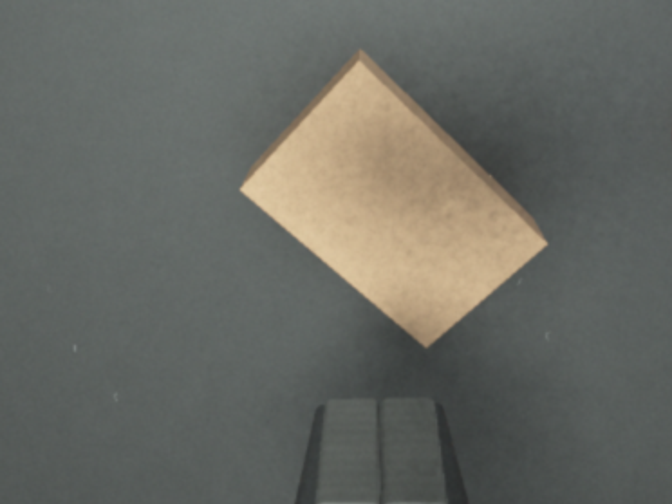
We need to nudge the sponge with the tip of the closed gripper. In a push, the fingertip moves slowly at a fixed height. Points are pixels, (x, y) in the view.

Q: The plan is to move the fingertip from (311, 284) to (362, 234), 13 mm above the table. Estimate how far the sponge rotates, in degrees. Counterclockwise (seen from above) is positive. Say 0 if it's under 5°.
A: 0
